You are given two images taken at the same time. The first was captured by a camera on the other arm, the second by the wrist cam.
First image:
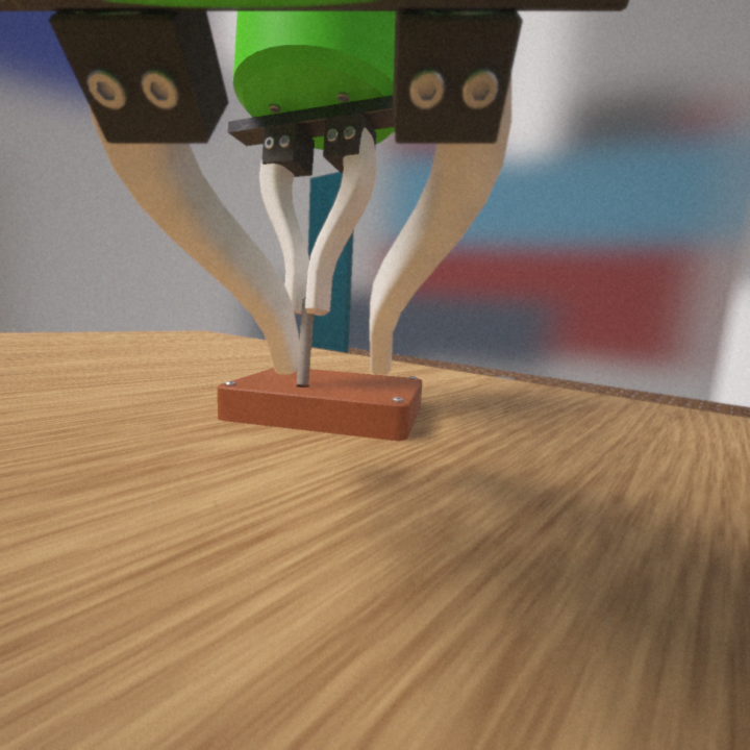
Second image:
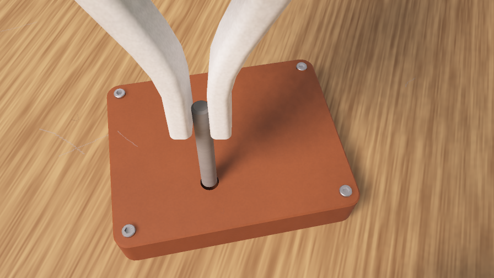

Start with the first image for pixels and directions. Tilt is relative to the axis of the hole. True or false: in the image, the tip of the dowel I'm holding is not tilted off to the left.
False
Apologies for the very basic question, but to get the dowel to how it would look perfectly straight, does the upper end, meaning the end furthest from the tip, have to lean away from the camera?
No
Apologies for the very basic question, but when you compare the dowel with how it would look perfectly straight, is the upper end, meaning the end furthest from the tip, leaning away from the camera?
Yes
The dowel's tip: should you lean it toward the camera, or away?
away
